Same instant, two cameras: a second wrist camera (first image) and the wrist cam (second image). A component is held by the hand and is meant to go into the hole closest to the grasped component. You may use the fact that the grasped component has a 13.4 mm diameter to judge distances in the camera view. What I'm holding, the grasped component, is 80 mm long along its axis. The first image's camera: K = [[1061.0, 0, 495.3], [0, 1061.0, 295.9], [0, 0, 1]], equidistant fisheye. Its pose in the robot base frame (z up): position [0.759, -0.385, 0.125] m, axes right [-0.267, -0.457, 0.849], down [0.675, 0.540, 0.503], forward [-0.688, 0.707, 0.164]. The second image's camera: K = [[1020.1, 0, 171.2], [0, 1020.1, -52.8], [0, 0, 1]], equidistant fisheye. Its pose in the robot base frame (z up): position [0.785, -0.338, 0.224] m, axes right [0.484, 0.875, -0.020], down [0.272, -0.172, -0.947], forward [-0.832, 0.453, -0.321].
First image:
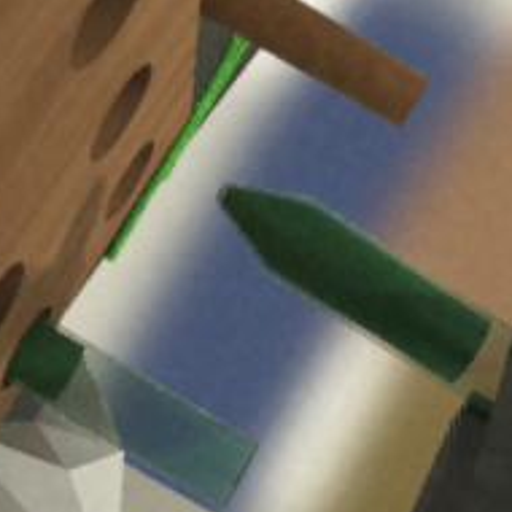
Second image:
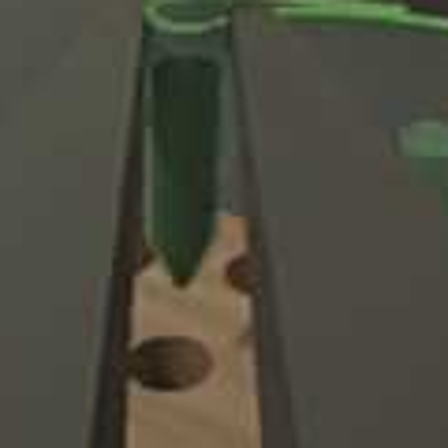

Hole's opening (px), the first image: [121, 112]
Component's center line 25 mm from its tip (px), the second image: [184, 173]
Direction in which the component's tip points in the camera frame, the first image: [-0.83, -0.54, -0.15]
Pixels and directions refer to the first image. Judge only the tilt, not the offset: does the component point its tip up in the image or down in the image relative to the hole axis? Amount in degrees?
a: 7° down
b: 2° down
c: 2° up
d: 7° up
c
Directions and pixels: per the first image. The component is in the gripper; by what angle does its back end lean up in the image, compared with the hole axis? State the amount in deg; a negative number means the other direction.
-2
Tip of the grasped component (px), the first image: [221, 191]
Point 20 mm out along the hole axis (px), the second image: [166, 283]
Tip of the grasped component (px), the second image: [181, 285]
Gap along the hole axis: 1.9 cm
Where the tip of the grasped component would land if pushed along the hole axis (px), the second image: [182, 362]
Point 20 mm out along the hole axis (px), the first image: [232, 179]
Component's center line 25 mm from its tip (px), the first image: [359, 281]
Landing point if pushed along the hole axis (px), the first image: [114, 127]
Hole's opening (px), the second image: [169, 363]
